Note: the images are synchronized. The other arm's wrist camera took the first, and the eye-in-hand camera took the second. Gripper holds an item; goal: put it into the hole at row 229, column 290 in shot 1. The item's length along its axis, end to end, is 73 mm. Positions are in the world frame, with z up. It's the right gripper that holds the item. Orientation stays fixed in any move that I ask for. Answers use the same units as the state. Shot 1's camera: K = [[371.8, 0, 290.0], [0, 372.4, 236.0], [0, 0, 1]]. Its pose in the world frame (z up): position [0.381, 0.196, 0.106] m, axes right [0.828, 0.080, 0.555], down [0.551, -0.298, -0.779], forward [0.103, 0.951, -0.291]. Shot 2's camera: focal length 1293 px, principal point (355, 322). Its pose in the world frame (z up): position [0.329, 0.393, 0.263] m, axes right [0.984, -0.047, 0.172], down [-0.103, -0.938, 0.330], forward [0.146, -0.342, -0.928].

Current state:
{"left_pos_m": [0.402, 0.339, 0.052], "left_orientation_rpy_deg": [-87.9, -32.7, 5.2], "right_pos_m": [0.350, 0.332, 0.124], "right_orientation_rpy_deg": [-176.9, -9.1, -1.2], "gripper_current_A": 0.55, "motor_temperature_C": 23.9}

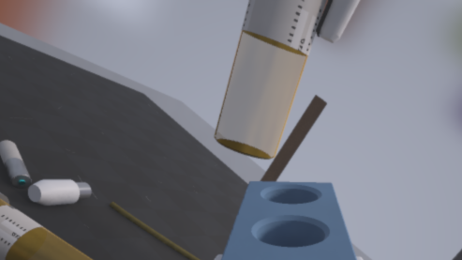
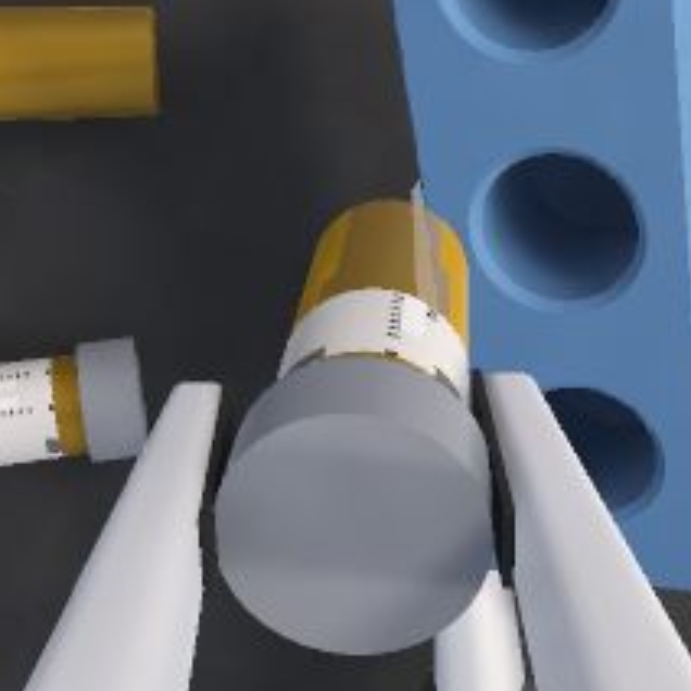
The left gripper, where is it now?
[0.402, 0.339, 0.052]
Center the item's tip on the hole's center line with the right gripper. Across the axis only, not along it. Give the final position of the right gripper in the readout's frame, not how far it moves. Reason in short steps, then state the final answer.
Now at [0.350, 0.332, 0.124]
Move by [0.015, -0.005, 0.009]
x: 0.350 + 0.015 = 0.365
y: 0.332 - 0.005 = 0.327
z: 0.124 + 0.009 = 0.133
So: [0.365, 0.327, 0.133]
